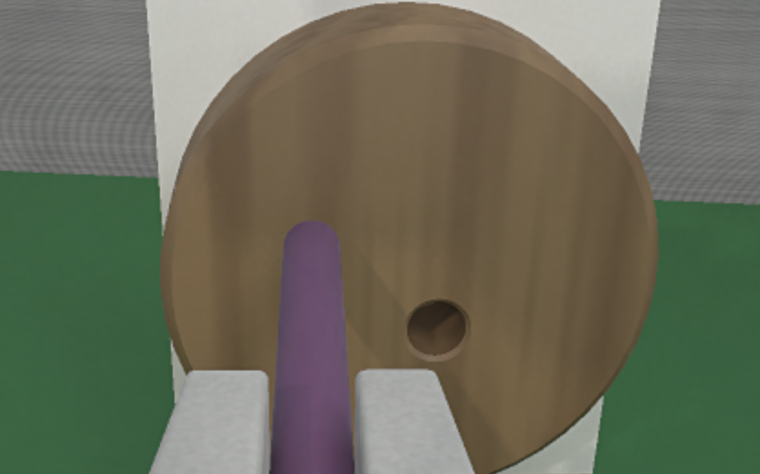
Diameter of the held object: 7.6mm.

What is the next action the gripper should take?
Swing the held object's tail end 2 degrees to the right, pivoting on its tip. Move the held object 14 mm to the right and 19 mm away from the viewer. Then push it straight in.
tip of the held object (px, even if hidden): (311, 245)
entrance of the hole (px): (437, 330)
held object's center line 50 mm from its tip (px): (312, 431)
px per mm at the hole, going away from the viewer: 6.1
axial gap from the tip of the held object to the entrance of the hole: 5 mm
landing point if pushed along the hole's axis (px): (310, 231)
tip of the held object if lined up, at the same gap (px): (442, 347)
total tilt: 2 degrees
